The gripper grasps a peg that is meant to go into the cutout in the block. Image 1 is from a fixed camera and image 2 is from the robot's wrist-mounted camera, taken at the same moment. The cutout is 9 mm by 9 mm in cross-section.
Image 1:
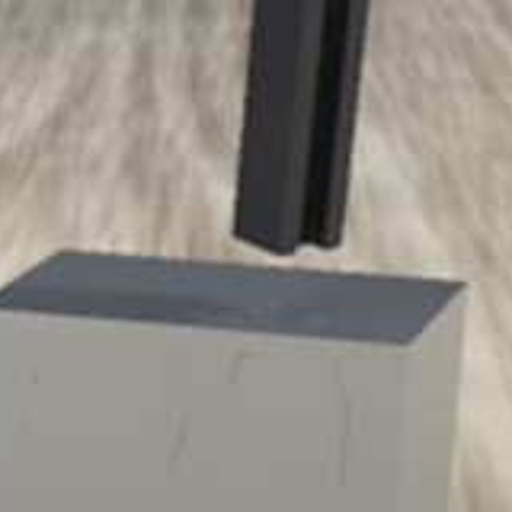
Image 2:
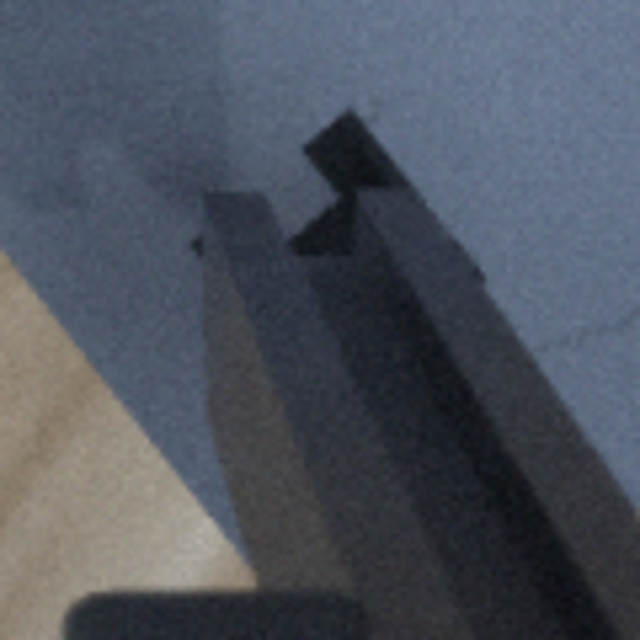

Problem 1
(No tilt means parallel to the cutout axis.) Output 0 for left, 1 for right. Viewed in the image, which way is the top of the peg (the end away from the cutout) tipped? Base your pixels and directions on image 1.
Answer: 1
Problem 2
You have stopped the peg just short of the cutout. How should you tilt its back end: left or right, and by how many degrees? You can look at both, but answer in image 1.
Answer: Left, 2°
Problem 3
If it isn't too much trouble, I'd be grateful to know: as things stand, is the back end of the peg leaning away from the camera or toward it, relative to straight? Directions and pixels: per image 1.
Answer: Toward
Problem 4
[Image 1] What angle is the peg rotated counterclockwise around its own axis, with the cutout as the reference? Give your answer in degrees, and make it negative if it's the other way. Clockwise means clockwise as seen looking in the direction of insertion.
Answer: -38
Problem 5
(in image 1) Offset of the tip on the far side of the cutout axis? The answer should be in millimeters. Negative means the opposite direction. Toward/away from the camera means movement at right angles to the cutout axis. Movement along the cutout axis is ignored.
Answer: -1.6
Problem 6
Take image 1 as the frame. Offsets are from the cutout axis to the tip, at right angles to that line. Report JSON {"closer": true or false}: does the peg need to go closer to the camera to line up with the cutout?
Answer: {"closer": false}
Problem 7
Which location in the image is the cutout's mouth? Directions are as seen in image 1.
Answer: (292, 312)
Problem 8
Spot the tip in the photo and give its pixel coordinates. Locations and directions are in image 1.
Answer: (285, 244)
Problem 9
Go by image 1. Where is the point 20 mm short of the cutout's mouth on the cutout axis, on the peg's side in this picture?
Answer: (303, 131)
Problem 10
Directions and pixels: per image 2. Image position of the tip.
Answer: (310, 299)
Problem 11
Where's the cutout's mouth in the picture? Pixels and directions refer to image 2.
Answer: (337, 260)
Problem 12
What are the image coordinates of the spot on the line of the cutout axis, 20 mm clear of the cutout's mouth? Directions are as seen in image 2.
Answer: (391, 326)
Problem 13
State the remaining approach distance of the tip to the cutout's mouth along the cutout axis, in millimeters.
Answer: 7.9 mm
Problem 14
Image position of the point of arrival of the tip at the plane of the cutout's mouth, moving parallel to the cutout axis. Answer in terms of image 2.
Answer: (293, 275)
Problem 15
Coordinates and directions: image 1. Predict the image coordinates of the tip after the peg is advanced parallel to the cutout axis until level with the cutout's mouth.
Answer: (281, 315)
